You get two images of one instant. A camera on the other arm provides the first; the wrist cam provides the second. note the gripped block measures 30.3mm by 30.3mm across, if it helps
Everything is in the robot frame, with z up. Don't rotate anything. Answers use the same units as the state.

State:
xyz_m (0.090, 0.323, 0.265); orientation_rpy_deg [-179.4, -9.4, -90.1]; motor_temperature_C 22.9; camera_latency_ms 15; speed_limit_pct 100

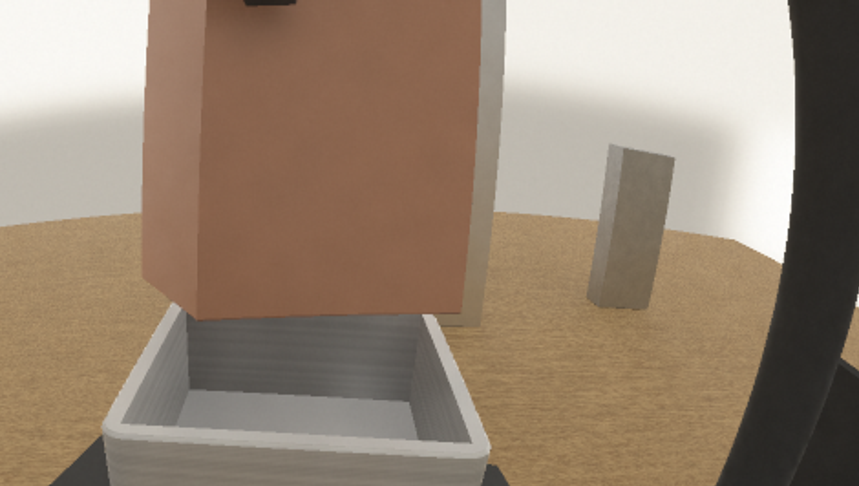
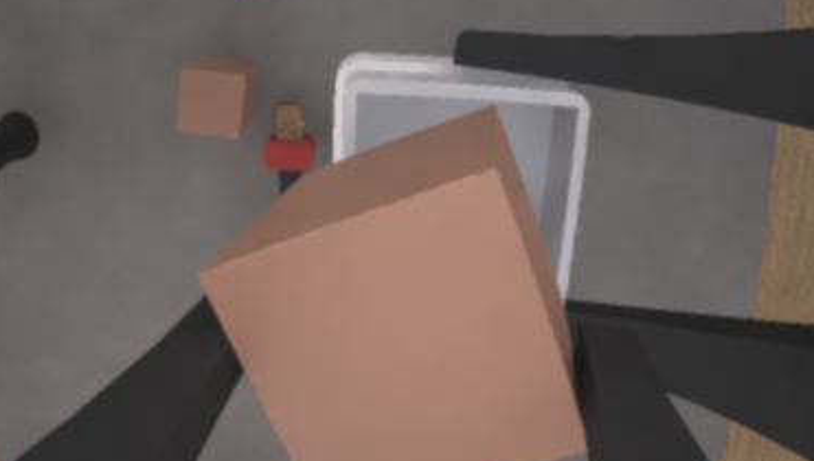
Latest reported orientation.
[-179.4, -9.4, -90.1]
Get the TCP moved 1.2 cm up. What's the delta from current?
(0.000, 0.000, 0.012)
